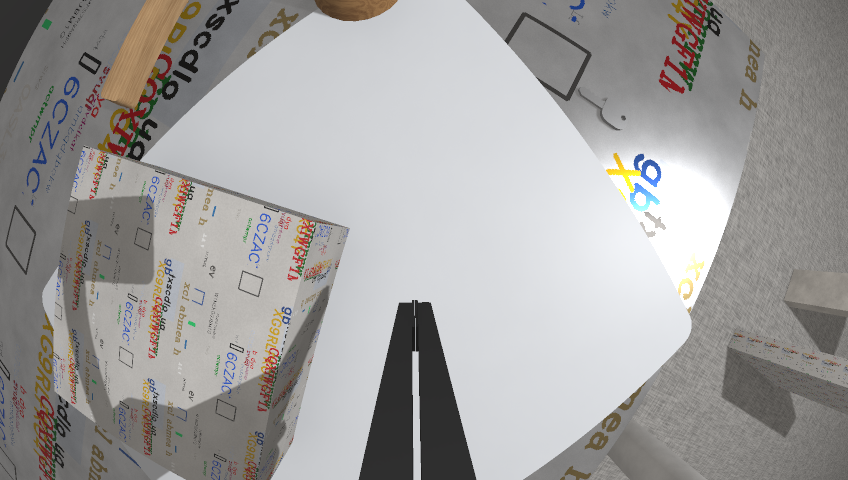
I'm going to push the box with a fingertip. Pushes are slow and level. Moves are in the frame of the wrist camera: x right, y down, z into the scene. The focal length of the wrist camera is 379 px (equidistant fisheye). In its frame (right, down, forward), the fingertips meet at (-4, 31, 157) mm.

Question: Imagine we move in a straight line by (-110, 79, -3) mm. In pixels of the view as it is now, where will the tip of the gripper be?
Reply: (206, 449)

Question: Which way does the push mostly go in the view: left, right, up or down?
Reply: left

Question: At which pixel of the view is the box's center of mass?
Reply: (182, 316)

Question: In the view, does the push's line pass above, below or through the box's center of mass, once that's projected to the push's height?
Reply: Below it

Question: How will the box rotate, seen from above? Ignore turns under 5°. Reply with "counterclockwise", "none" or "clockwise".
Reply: clockwise

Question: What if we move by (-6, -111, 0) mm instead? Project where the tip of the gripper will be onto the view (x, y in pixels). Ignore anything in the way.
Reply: (401, 60)

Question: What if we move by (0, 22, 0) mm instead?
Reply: (415, 362)

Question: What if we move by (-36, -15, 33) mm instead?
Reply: (346, 271)

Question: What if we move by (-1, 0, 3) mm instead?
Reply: (411, 311)

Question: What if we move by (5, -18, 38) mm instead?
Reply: (426, 264)

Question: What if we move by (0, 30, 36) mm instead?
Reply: (416, 354)

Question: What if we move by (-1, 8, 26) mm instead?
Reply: (413, 319)

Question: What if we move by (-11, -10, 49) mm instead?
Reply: (396, 277)
